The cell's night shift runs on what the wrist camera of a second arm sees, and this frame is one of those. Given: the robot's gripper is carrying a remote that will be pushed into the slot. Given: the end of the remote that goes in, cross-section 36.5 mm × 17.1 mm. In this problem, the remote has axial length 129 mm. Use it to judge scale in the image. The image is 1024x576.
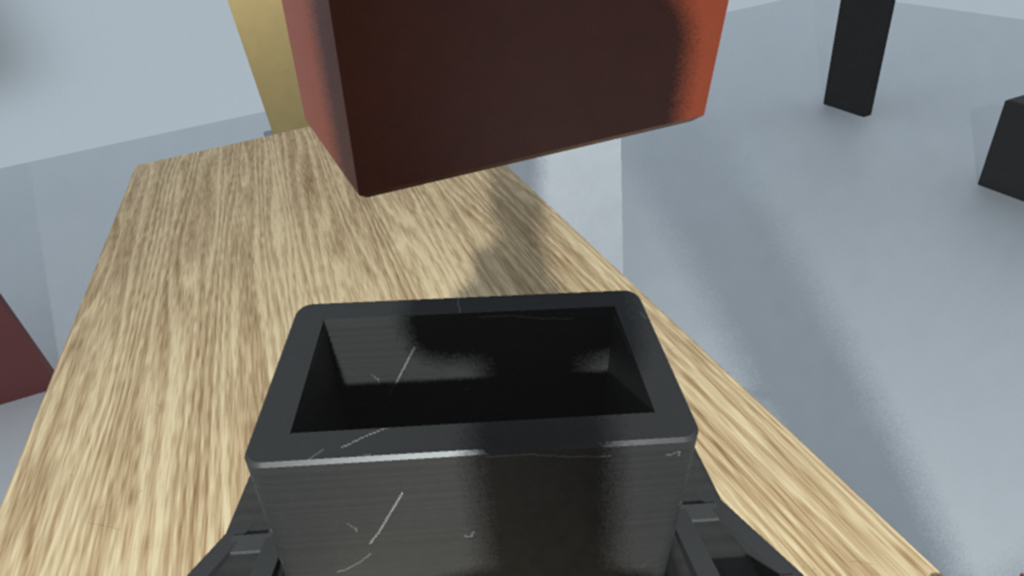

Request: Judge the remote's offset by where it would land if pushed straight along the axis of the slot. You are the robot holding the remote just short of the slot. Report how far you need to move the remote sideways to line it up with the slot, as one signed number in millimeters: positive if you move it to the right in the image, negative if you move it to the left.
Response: -4 mm
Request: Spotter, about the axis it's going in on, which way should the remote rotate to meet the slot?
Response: Clockwise
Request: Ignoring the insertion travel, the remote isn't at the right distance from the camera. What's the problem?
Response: It's too far from the camera.
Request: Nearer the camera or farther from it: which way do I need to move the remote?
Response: Nearer the camera.
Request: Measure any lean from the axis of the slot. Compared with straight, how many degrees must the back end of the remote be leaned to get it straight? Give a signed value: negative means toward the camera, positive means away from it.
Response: +4.5°
